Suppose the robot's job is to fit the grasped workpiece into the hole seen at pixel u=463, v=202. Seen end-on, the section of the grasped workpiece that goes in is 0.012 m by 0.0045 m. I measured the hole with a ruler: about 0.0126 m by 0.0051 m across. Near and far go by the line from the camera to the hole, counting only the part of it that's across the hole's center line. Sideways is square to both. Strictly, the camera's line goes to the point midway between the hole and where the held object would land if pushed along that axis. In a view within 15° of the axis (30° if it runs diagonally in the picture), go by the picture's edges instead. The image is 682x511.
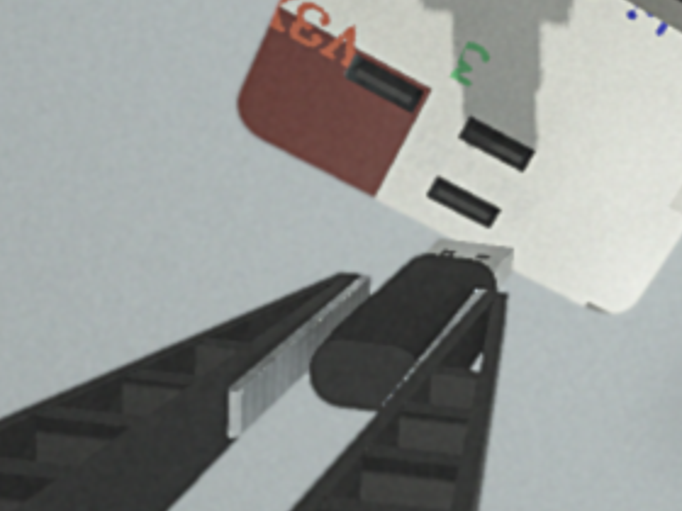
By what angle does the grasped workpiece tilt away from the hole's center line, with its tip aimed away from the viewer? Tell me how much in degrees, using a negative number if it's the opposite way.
10
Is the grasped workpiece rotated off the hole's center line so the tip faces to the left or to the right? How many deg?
6° right
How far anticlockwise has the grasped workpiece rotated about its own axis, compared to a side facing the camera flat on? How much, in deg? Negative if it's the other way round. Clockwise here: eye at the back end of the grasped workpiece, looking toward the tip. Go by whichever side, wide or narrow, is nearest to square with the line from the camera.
35
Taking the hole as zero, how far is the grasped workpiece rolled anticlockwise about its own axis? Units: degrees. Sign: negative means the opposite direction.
25
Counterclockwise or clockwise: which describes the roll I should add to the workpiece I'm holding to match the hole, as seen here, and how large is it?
Clockwise, 25°.
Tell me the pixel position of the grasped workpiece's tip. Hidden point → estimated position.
(476,255)
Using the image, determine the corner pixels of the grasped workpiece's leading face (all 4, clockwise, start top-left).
(439,237), (514,246), (512,273), (437,264)
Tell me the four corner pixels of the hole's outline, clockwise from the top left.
(436,174), (502,208), (490,230), (424,196)
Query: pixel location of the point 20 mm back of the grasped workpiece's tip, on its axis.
(430,305)
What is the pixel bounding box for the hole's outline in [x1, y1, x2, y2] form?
[424, 174, 502, 230]
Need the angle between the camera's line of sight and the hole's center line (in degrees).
34
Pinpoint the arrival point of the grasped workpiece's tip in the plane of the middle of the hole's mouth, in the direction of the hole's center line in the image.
(503,207)
